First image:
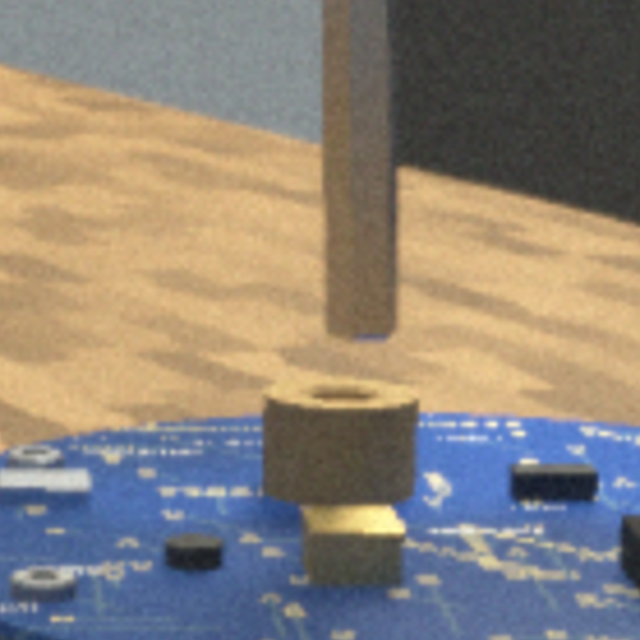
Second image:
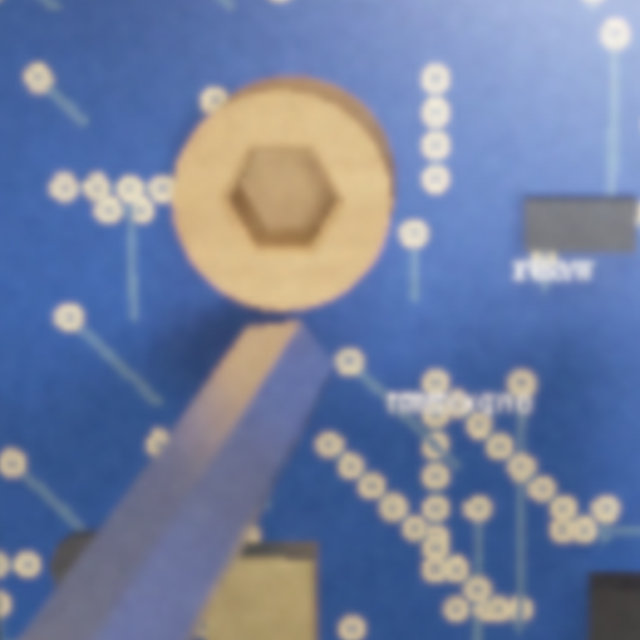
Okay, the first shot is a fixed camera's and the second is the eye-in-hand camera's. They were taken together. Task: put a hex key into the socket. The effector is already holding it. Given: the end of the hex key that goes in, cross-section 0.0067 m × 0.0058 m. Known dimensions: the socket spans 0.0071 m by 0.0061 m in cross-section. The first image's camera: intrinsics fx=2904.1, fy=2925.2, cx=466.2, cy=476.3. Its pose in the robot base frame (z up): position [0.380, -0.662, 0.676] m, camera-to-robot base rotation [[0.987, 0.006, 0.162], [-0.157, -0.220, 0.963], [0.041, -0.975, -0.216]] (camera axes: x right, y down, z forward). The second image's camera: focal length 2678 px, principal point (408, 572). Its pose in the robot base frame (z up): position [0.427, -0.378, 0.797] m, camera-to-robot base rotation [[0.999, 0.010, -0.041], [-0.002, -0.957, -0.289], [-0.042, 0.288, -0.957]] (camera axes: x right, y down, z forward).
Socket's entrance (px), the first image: (341, 392)
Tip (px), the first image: (362, 335)
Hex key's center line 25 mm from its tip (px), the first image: (359, 44)
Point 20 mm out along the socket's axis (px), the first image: (348, 171)
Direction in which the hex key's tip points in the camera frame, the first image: [0.00, 0.98, 0.21]
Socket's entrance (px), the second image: (281, 201)
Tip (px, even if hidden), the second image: (282, 368)
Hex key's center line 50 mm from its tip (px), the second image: (139, 597)
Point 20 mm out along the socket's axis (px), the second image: (250, 256)
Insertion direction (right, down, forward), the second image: [0.04, -0.29, 0.96]
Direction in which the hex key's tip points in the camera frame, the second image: [0.08, -0.28, 0.96]
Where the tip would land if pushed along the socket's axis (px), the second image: (291, 346)
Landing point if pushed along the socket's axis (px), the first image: (359, 413)

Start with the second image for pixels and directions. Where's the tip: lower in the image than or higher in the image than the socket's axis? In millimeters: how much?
Lower, 9.5 mm

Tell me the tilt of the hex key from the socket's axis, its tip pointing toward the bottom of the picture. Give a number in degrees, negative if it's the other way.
1

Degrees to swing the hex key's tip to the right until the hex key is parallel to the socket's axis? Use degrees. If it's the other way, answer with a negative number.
-2

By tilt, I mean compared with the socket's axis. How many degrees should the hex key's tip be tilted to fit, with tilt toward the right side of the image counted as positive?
-2°

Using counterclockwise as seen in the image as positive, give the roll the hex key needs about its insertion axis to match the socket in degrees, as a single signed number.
-8
